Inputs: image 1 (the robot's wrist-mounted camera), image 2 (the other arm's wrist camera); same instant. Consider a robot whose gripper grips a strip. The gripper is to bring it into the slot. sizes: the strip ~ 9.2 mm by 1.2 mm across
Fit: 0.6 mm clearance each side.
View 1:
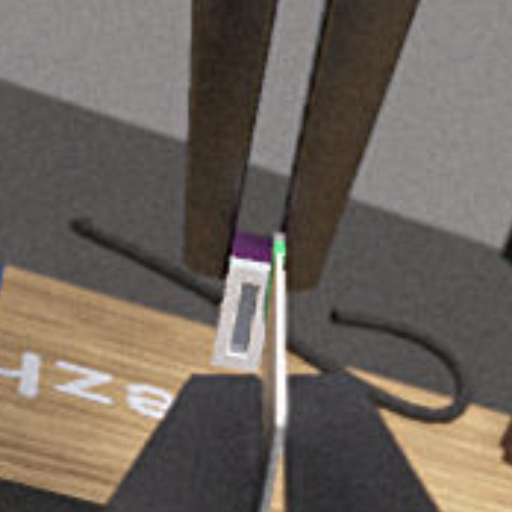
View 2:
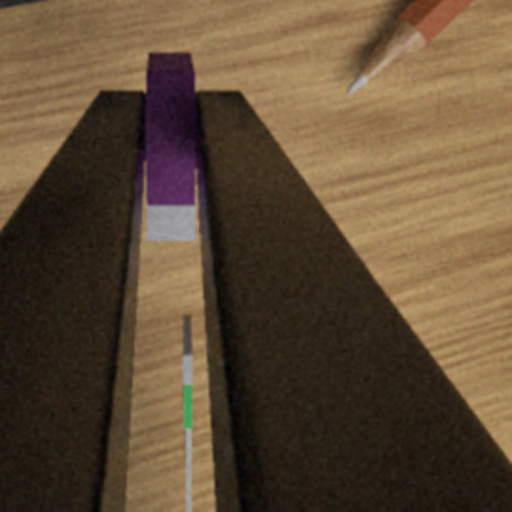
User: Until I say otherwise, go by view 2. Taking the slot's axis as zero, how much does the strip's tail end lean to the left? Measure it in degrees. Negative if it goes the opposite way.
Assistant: -0.3
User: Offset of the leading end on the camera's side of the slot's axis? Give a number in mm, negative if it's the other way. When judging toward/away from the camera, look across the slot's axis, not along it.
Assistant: 11.2
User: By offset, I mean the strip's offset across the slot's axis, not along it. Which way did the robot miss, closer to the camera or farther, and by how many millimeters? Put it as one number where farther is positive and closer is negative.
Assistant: -11.2 mm
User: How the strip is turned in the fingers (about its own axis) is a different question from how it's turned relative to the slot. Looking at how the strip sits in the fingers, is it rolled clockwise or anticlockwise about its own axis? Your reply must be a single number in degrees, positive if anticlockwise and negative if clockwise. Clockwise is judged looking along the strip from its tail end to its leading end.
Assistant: -9.4
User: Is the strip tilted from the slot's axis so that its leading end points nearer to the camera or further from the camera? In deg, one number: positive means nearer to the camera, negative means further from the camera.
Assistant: 2.8
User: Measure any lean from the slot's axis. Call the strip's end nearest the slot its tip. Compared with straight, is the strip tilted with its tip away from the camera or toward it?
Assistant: It's tilted with its tip toward the camera.
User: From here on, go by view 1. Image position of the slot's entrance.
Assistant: (244, 319)
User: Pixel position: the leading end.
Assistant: (273, 266)
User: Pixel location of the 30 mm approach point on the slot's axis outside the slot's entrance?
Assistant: (237, 393)
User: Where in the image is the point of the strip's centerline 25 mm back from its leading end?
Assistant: (273, 331)
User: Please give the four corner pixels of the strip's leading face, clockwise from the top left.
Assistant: (275, 232), (284, 234), (272, 299), (263, 298)
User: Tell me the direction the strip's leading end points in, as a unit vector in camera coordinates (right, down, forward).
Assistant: [-0.03, -0.17, 0.99]
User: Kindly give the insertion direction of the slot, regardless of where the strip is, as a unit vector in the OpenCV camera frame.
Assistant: [-0.03, -0.12, 0.99]
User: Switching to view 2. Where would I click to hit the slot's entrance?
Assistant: (170, 219)
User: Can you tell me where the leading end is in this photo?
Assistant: (187, 334)
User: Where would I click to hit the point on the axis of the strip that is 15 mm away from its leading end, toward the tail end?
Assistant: (188, 438)
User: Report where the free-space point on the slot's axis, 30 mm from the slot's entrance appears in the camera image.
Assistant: (170, 414)
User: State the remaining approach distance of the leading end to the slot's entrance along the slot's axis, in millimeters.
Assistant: 11.2 mm
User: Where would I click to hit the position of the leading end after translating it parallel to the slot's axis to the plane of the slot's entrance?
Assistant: (187, 252)
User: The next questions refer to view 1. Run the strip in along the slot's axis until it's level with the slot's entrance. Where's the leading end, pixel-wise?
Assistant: (273, 247)
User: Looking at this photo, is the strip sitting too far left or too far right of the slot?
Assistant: It's sitting too far right.
